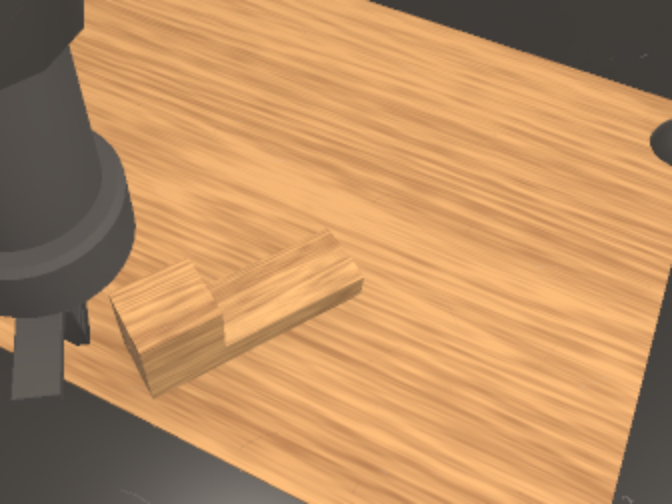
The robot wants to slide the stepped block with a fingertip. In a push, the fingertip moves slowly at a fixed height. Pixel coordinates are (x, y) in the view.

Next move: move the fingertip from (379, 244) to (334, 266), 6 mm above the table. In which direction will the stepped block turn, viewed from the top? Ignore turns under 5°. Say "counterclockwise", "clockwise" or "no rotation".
no rotation
